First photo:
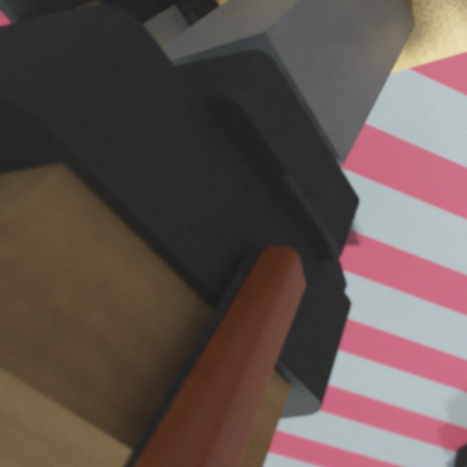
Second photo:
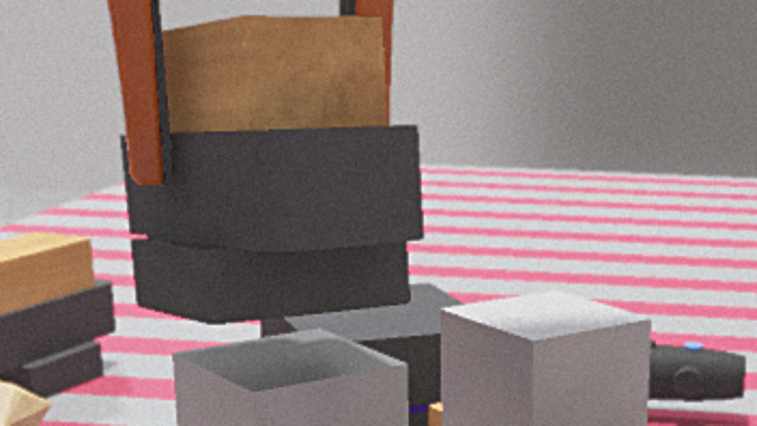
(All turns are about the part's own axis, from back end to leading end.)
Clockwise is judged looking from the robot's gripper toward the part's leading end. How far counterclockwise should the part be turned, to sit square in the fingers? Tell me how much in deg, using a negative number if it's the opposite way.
-16
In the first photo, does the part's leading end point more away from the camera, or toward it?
away
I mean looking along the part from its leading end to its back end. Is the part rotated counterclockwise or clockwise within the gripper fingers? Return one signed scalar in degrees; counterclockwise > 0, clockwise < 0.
-16
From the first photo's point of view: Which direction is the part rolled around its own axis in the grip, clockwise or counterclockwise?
counterclockwise
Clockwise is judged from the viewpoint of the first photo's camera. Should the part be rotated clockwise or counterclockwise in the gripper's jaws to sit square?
clockwise
